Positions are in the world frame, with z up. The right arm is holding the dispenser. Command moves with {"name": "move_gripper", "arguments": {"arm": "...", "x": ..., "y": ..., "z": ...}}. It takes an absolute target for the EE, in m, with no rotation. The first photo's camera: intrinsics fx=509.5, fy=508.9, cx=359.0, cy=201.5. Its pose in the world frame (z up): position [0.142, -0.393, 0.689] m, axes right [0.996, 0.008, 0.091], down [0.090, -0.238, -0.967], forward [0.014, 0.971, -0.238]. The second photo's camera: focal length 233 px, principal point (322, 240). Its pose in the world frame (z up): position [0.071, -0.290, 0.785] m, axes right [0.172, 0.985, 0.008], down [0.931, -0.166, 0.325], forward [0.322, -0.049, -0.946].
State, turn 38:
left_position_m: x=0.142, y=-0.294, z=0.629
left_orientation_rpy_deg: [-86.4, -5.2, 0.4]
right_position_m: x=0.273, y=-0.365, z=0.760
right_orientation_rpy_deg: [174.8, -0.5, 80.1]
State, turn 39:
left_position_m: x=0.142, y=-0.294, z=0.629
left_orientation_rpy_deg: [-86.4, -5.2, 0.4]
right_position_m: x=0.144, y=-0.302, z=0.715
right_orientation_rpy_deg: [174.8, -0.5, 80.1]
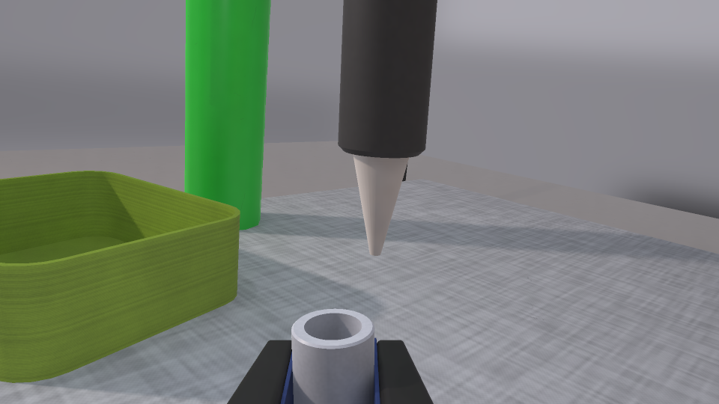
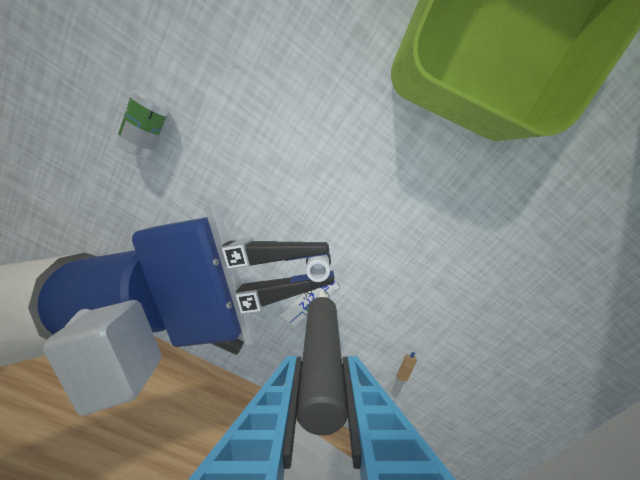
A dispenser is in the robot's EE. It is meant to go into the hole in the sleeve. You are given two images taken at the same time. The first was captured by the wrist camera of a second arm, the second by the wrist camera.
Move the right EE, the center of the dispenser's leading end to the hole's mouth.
{"name": "move_gripper", "arguments": {"arm": "right", "x": 0.137, "y": -0.304, "z": 0.700}}

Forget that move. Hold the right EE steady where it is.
{"name": "move_gripper", "arguments": {"arm": "right", "x": 0.144, "y": -0.302, "z": 0.715}}

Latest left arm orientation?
[-86.4, -5.2, 0.4]
